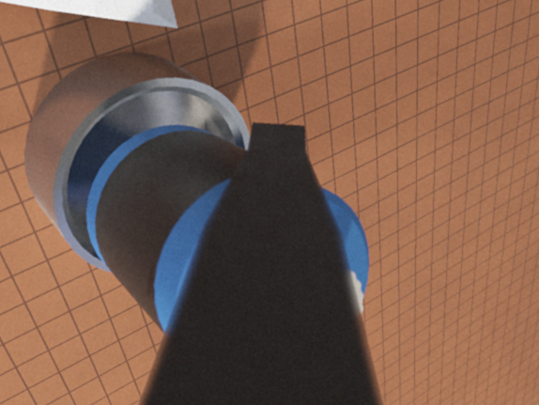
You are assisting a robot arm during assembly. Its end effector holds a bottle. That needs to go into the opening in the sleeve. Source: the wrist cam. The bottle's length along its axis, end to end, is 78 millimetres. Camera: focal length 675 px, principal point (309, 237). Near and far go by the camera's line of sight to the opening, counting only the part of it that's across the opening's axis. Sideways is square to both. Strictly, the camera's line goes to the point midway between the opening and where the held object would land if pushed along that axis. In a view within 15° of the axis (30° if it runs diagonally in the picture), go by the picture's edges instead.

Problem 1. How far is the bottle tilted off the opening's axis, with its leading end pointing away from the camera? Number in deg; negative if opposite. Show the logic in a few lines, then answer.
If it were straight, the bottle would be seen about 38° from end-on
It's seen about 28° from end-on
Its rear end leans 38 - 28 = 10° closer to the camera, so its leading end points farther from the camera
=> 10
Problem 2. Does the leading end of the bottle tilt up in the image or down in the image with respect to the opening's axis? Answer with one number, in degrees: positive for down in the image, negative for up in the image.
3
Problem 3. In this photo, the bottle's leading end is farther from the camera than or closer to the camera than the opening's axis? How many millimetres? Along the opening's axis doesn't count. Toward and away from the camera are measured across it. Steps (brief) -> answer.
Leading end at (169, 206), opening at (161, 182)
Gap along the axis ≈ 4.3 mm
Pushed straight in, it lands at (163, 200)
Its miss has a component of 13.8 px farther from the camera
Scale that way ≈ 2.78 px/mm
Offset = 13.8 / 2.78 = 5.0 mm
=> farther, 5.0 mm
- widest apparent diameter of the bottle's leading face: 155 px
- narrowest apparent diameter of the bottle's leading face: 138 px
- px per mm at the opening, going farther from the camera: 2.8
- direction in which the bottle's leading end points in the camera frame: [-0.54, -0.33, 0.77]
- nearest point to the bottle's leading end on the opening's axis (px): (168, 188)
